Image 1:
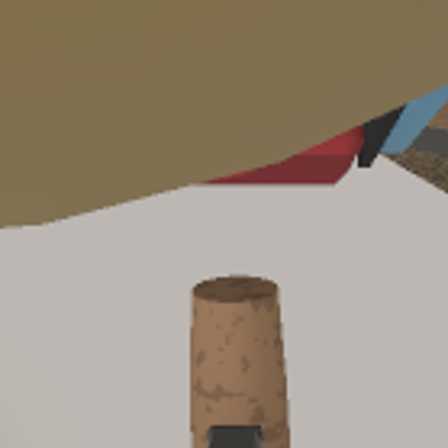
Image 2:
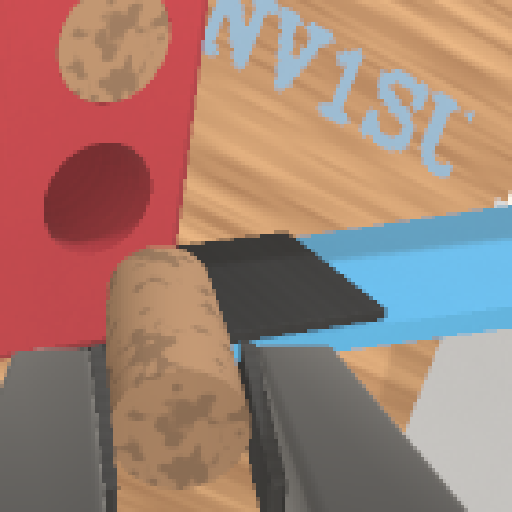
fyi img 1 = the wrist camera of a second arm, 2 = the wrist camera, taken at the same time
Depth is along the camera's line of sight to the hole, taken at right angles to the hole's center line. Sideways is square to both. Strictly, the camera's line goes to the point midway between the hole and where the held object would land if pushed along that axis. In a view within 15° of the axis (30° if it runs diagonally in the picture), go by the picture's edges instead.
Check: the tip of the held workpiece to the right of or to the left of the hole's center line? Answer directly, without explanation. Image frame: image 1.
Right
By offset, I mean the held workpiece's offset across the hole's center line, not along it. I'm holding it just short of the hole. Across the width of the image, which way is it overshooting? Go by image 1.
To the right.
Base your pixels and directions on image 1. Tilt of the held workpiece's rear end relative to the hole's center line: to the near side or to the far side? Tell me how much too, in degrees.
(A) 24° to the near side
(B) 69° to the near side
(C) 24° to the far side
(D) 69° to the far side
C
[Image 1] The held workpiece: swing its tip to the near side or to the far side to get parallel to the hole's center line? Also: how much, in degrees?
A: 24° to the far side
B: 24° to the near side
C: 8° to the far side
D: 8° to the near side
A
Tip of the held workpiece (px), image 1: (234, 289)
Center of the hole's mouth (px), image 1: (202, 169)
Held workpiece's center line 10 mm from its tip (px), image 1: (237, 366)
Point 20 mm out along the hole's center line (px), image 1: (202, 334)
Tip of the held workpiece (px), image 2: (159, 292)
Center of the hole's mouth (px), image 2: (97, 198)
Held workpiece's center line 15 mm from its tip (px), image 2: (171, 371)
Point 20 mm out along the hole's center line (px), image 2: (191, 281)
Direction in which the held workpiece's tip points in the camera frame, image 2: [-0.02, -0.55, 0.83]
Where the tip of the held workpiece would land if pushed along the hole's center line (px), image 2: (94, 232)
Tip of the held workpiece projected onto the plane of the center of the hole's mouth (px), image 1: (234, 169)
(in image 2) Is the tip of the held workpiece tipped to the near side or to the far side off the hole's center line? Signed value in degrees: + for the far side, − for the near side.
+17
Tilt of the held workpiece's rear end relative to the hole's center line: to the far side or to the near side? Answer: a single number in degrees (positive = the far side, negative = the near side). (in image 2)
-17
